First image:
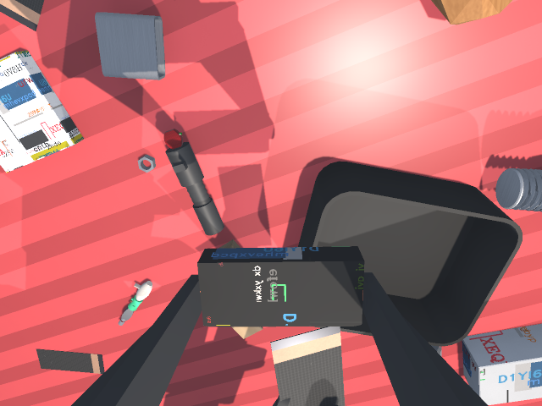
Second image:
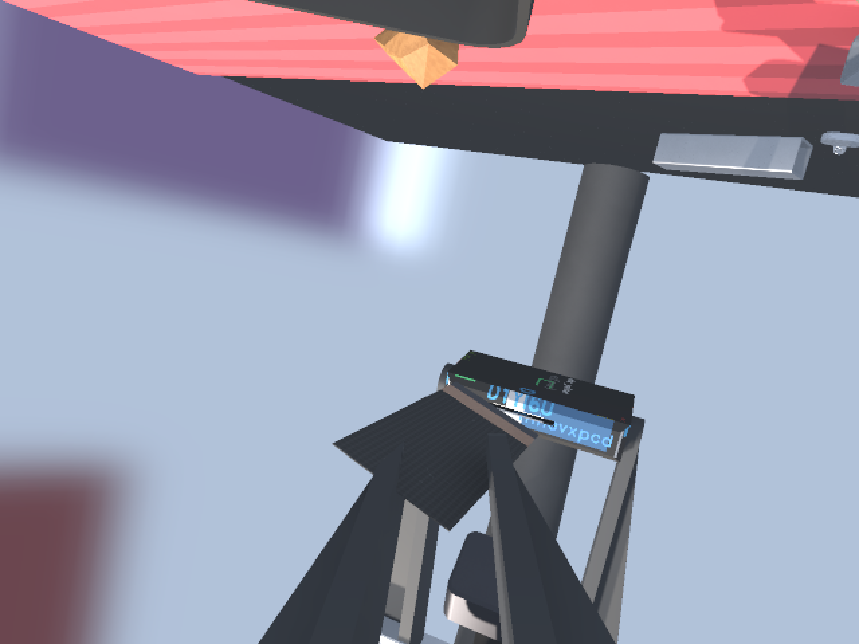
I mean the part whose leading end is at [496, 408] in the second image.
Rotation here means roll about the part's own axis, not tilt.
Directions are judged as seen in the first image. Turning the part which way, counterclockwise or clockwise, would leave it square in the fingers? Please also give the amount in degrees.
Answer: 28.6° clockwise
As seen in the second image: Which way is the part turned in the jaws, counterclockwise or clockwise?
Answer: Clockwise
